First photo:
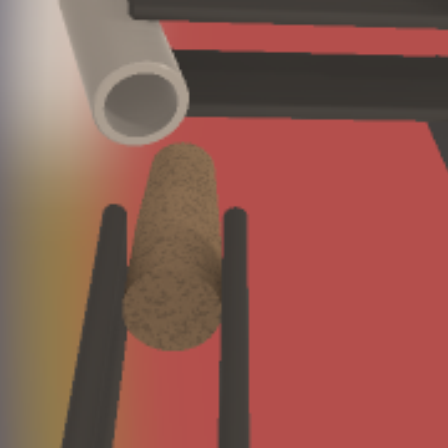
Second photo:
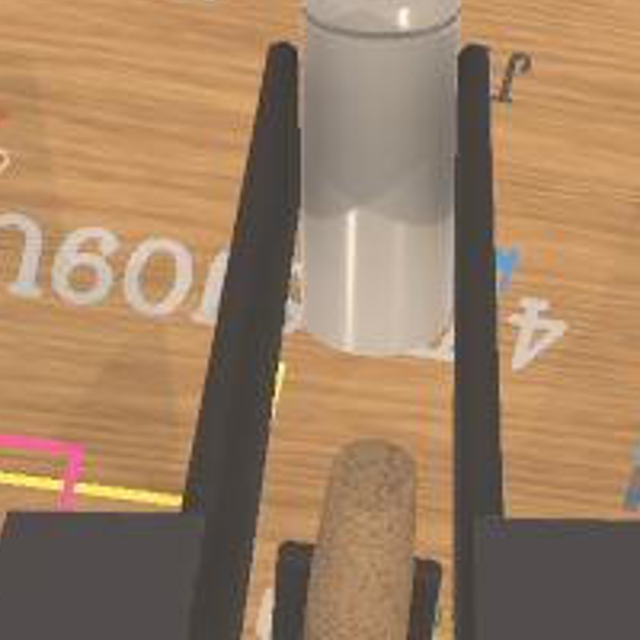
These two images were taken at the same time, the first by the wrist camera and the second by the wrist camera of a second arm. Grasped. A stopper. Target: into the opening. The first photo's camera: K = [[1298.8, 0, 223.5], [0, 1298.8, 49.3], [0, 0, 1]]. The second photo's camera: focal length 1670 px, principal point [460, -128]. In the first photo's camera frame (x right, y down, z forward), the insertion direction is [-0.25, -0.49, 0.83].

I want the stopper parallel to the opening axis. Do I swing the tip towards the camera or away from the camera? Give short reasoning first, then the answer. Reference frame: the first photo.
Tip at [182, 170]
30 mm back along its center line: [173, 287]
If it were straight, that would be at [232, 300]
The difference has a component of 27.1 px towards the camera
At about 5.68 px/mm, that's 27.1 / 5.68 = 4.8 mm
Its tail end leans asin(4.8 / 30) = 9° that way, so its tip points away from the camera
Answer: towards
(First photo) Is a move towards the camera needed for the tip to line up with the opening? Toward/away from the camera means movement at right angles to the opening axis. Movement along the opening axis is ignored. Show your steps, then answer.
The first photo: tip at [182, 170], opening at [141, 105]
The second photo: tip at [373, 474], opening at [375, 314]
Let g be the gap along the axis, d the offset away from the first photo's camera, and s the offset to the right in the first photo
s ≈ 2.6 mm
In the first photo it looks 11.4 mm out along the axis: 0.56 g + 0.83 d - 0.01 s = 11.4
In the second photo it looks 17.0 mm out along the axis: 0.84 g + 0.21 d + 0.5 s = 17.0
Solving: g = 18.3 mm, d = 1.4 mm
Answer: yes
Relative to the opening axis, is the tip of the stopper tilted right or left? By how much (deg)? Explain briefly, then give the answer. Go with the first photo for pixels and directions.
Tip at [182, 170]
30 mm back along its center line: [173, 287]
If it were straight, that would be at [232, 300]
The difference has a component of 50.8 px left
At about 7.67 px/mm, that's 50.8 / 7.67 = 6.6 mm
Its tail end leans asin(6.6 / 30) = 13° that way, so its tip points right
Answer: right, 13°
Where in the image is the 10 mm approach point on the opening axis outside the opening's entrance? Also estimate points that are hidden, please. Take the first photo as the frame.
[153, 139]
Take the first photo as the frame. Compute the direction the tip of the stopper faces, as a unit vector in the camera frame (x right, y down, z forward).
[0.01, -0.43, 0.90]
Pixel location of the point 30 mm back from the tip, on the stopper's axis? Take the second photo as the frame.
[355, 632]
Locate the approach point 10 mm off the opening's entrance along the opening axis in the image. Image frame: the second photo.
[374, 393]
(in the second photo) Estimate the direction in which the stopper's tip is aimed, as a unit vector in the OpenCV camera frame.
[0.10, -0.83, -0.55]
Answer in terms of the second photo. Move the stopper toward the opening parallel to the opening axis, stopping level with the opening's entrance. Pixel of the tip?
[376, 329]
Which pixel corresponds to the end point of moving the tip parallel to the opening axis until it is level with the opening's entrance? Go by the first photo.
[157, 105]
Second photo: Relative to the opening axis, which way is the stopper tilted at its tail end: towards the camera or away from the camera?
away
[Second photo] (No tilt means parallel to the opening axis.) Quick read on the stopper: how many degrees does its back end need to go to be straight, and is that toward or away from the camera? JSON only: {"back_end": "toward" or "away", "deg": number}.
{"back_end": "toward", "deg": 15}
